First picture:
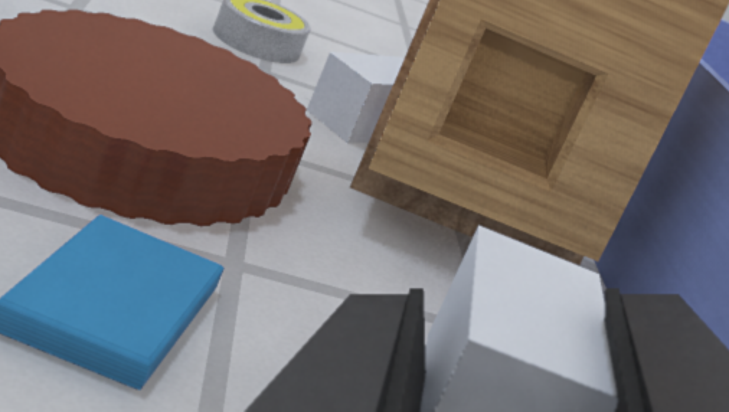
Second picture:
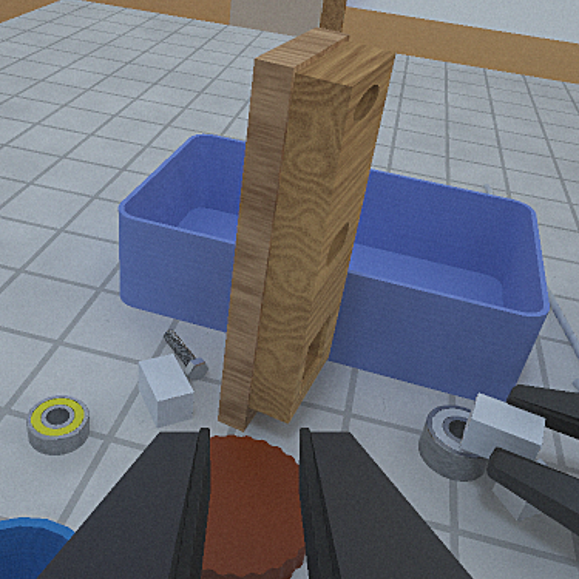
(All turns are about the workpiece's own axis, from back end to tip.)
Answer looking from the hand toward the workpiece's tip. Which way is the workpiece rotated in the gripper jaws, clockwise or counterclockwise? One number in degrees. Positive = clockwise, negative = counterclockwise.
+24
